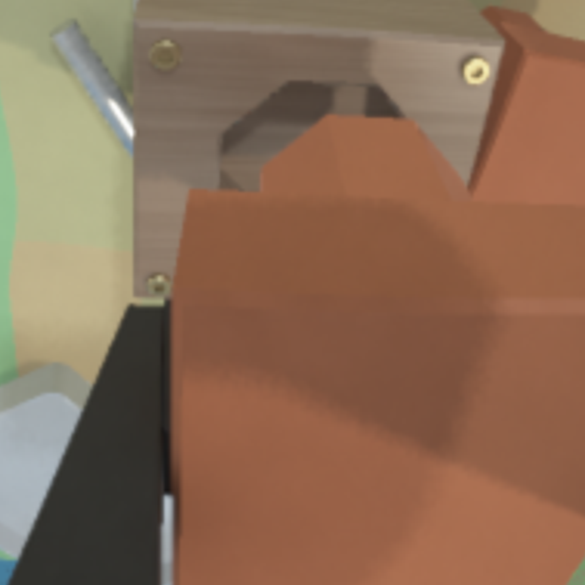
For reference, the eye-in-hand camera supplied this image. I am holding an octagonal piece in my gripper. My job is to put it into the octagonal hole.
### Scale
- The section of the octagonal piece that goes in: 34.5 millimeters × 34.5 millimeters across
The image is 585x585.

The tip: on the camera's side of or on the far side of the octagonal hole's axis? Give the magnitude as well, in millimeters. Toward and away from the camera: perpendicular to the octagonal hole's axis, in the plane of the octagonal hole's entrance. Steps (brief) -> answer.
Tip at [358, 209], octagonal hole at [319, 176]
Gap along the axis ≈ 14.0 mm
Pushed straight in, it lands at [343, 165]
Its miss has a component of 3.3 px towards the camera
Scale that way ≈ 4.35 px/mm
Offset = 3.3 / 4.35 = 0.8 mm
So: camera's side, 0.8 mm

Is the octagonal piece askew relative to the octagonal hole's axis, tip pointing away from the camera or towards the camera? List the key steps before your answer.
If it were straight, the octagonal piece would be seen about 39° from end-on
It's seen about 31° from end-on
Its back end leans 39 - 31 = 8° towards the camera, so its tip points away from the camera
So: away

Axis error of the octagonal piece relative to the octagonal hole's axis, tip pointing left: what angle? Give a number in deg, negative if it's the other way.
-3
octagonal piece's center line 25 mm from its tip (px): [378, 295]
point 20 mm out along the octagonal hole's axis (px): [337, 242]
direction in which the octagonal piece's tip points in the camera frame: [0.06, -0.42, 0.91]
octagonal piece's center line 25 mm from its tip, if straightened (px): [390, 310]
